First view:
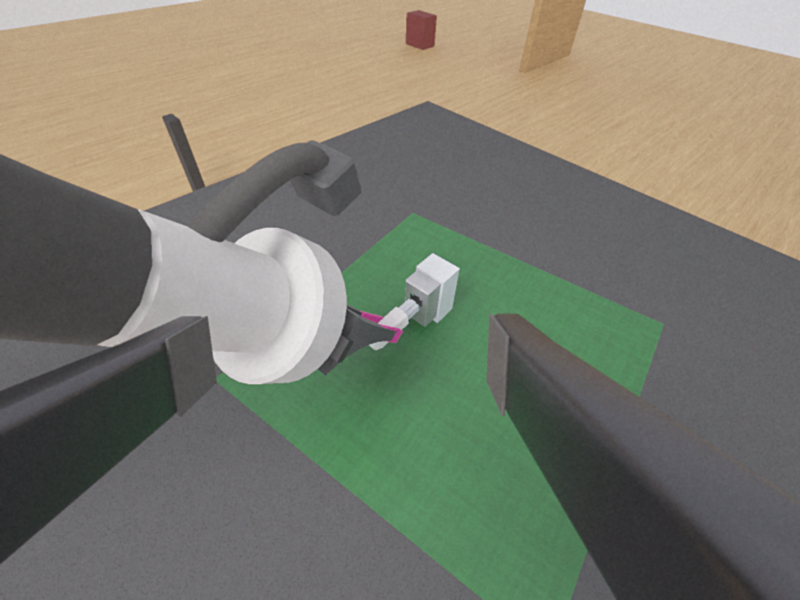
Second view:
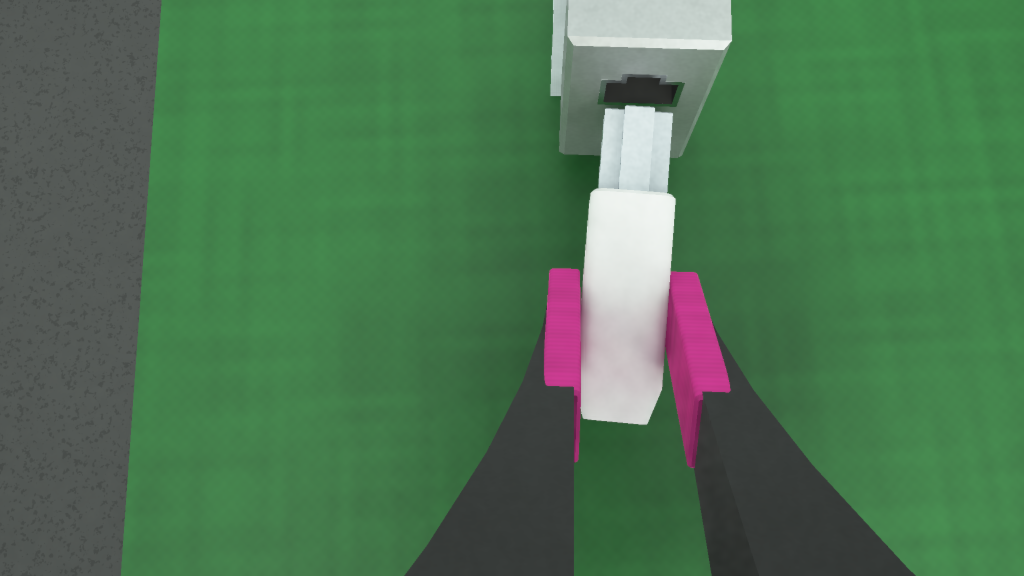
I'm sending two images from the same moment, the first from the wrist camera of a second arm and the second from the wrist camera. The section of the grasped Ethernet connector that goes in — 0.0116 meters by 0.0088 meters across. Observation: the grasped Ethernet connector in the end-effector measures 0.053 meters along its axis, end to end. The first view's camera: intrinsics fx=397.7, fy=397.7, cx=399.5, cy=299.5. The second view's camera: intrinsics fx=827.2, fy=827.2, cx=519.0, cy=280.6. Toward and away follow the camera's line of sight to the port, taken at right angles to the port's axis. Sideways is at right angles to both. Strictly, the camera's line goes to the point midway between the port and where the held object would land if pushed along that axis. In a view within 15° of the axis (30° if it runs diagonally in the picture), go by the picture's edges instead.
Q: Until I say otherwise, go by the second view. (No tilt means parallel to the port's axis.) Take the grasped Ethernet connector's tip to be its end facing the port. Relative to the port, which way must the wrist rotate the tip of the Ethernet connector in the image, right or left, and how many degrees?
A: Left, 4 degrees

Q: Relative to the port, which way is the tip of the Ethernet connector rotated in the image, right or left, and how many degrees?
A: Right, 4 degrees

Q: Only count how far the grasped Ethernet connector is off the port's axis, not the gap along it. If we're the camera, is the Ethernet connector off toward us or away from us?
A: away from us

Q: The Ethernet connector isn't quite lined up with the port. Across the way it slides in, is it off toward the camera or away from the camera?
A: away

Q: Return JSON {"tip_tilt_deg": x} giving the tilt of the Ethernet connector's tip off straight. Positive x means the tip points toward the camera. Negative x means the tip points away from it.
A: {"tip_tilt_deg": 8}

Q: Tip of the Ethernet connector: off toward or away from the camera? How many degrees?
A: Toward, 8°

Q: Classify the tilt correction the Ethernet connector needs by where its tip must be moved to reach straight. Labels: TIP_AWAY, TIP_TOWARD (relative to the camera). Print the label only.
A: TIP_AWAY
